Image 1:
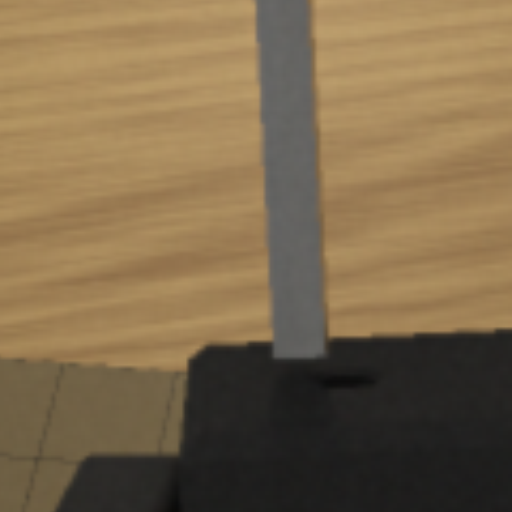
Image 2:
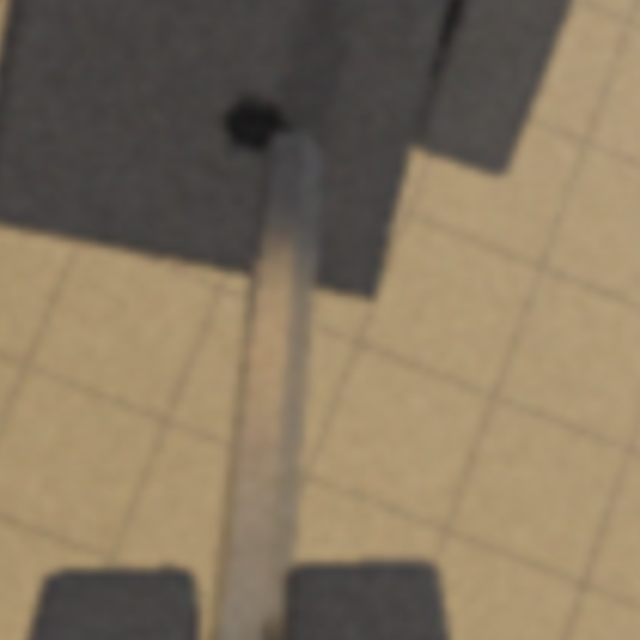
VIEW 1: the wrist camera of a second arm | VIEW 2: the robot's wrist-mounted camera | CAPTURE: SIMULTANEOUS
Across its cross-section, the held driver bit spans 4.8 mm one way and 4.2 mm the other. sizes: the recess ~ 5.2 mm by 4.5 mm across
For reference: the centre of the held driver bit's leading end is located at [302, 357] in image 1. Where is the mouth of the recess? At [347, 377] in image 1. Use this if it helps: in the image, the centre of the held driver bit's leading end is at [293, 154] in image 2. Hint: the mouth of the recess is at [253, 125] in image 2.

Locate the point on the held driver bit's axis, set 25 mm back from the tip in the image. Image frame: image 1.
[286, 43]
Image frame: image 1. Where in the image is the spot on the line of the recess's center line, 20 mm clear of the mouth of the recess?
[338, 128]
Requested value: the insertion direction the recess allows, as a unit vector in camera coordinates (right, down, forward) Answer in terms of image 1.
[0.02, 0.97, 0.22]
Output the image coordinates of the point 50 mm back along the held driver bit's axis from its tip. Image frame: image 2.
[261, 496]
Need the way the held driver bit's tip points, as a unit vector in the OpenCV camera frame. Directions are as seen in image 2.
[0.00, -0.47, 0.88]
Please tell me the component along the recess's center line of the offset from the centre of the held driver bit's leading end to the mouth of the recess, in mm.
1.5 mm
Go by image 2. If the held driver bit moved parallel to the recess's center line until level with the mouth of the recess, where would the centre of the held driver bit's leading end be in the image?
[293, 148]
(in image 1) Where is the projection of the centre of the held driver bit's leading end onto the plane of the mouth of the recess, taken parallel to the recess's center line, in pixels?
[302, 375]
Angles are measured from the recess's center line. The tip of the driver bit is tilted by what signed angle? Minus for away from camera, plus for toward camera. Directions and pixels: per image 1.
+7°
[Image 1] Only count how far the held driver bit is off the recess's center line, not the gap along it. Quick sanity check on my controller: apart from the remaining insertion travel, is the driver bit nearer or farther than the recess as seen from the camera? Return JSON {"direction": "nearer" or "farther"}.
{"direction": "farther"}
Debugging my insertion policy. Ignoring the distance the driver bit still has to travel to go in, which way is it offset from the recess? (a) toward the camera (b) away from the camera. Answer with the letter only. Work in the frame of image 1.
b
